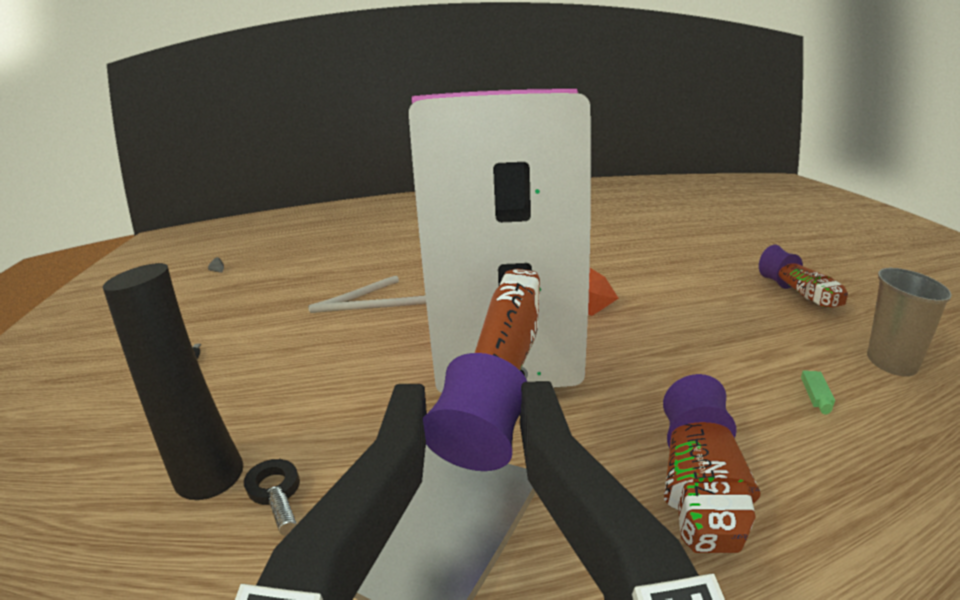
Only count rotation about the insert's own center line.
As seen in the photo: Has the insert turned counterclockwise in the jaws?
Yes
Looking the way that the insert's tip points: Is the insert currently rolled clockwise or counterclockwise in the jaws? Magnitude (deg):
Counterclockwise, 2°
